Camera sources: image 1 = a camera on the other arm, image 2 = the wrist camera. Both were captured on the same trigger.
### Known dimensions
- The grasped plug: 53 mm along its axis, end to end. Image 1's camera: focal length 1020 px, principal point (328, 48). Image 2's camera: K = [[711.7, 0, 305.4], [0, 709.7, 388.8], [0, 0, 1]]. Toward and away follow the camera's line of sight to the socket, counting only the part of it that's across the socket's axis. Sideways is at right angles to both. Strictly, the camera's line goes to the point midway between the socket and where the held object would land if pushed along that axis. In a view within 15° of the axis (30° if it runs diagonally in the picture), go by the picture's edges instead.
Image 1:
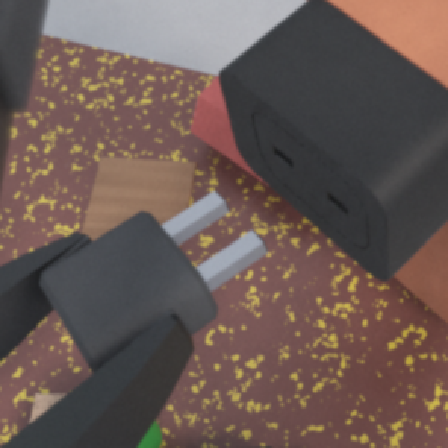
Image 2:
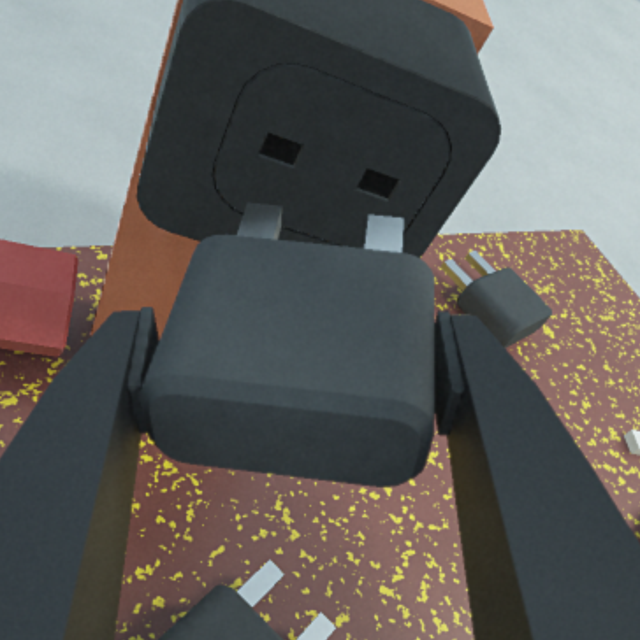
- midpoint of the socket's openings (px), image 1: (310, 181)
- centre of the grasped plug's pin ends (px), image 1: (241, 219)
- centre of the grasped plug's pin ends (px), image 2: (324, 218)
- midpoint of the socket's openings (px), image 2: (330, 168)
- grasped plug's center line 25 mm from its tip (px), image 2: (308, 307)
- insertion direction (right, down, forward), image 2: [-0.01, -0.78, 0.63]
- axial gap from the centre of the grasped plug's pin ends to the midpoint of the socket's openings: 22 mm
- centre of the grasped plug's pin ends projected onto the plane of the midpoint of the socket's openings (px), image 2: (321, 149)
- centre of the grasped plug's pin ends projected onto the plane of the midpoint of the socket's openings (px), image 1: (300, 167)

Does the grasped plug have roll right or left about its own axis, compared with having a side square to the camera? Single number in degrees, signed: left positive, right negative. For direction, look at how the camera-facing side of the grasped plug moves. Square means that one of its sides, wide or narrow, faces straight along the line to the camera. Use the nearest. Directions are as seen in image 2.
+6

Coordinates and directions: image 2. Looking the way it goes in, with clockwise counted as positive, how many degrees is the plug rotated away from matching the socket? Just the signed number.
-21

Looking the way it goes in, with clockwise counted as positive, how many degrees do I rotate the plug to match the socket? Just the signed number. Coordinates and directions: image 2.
+21

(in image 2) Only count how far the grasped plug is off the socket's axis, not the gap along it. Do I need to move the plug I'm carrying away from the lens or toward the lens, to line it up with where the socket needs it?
I need to move it away from the lens.

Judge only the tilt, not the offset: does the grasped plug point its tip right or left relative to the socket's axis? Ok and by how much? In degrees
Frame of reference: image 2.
8 deg right

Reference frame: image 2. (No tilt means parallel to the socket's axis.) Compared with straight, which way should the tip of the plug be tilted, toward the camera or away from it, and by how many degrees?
Toward the camera, 4°

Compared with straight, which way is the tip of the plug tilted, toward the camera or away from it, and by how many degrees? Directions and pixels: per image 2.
Away from the camera, 4°
